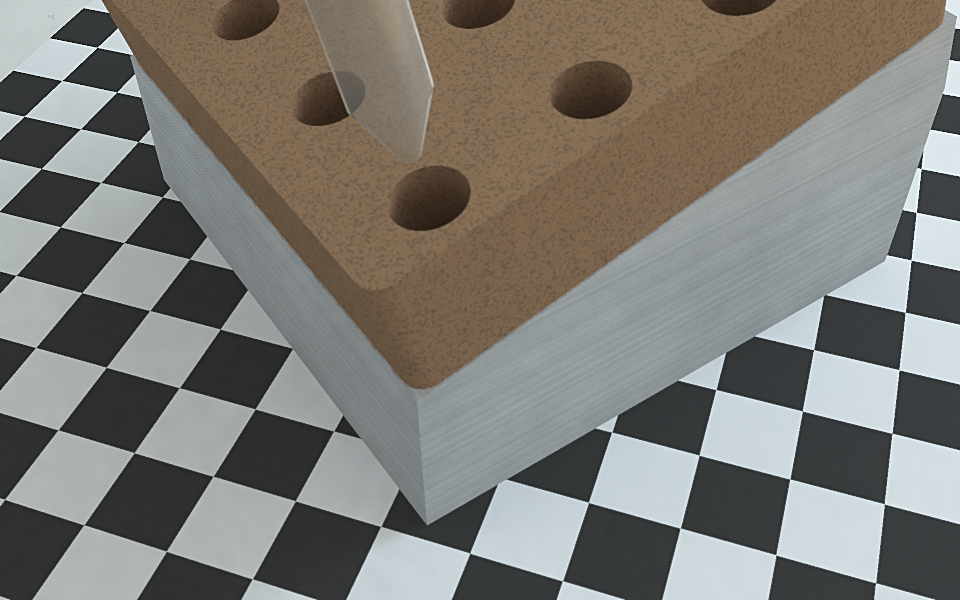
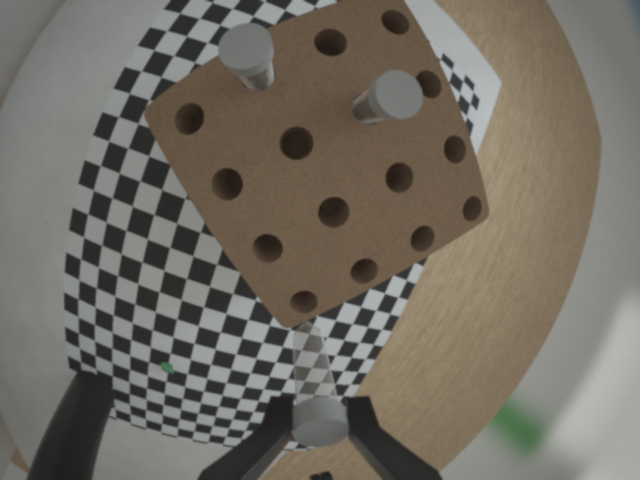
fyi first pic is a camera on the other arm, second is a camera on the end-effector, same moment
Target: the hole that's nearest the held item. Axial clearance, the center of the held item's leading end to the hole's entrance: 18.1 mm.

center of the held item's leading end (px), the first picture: (410, 156)
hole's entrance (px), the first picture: (428, 197)
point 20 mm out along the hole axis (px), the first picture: (405, 135)
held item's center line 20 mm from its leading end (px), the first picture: (384, 78)
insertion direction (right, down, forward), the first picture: [0.20, 0.59, 0.78]
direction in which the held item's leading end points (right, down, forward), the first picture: [0.22, 0.67, 0.71]
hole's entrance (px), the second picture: (304, 302)
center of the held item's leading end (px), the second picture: (306, 323)
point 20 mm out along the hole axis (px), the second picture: (306, 320)
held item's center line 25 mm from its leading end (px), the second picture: (309, 347)
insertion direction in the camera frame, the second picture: [-0.11, -0.35, 0.93]
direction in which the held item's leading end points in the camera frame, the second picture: [-0.11, -0.24, 0.96]
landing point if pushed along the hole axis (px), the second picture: (304, 307)
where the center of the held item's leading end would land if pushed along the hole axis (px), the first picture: (431, 212)
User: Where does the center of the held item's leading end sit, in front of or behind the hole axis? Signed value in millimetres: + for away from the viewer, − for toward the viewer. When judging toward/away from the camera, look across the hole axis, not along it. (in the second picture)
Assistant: 4.7
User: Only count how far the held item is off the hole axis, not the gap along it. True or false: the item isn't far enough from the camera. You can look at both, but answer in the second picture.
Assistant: False
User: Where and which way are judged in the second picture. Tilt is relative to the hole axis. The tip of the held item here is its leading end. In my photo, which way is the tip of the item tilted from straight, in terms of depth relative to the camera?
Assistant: Away from the camera
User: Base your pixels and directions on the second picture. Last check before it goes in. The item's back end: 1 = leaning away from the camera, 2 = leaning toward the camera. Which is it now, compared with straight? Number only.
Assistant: 2
